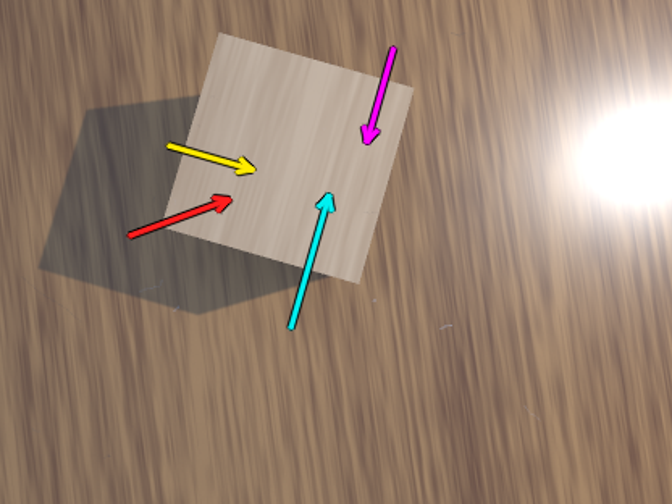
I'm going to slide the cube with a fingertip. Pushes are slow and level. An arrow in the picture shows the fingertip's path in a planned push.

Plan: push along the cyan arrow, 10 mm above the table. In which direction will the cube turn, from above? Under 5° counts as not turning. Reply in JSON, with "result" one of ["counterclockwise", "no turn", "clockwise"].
{"result": "counterclockwise"}
